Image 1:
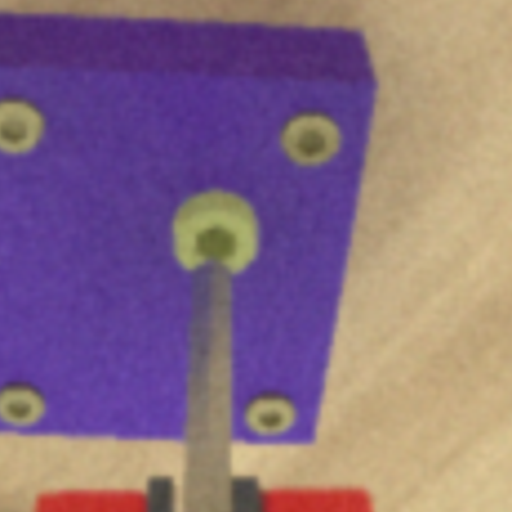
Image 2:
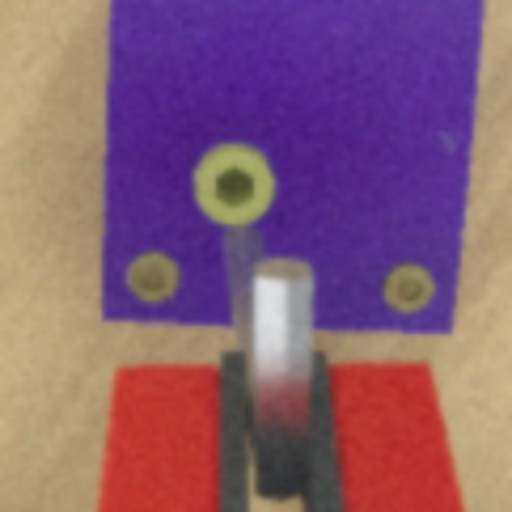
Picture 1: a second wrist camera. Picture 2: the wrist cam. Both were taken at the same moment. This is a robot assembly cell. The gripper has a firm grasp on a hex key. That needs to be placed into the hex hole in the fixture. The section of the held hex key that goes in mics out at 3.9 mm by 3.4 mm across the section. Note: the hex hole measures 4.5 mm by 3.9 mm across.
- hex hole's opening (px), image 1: [216, 244]
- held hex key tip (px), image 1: [212, 274]
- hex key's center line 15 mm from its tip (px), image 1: [209, 388]
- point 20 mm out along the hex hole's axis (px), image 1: [224, 398]
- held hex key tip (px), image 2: [242, 239]
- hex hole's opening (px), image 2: [234, 187]
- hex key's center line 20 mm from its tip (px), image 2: [258, 333]
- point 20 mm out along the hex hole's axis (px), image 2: [237, 251]
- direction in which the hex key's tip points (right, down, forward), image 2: [-0.05, -0.26, 0.97]
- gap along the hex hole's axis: 7.9 mm
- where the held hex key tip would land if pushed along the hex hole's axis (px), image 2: [241, 215]
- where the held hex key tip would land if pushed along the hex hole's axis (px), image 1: [209, 219]
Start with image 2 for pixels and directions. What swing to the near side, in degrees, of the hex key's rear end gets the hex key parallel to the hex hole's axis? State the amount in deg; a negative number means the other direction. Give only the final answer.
4
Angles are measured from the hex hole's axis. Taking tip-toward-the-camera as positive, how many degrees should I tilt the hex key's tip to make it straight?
-4 degrees
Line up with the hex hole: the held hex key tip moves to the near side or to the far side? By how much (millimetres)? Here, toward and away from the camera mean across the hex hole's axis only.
2.9 mm to the near side
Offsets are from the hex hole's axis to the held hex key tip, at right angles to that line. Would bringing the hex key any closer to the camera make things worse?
No
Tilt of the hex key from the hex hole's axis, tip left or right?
left
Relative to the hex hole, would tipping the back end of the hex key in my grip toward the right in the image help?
No
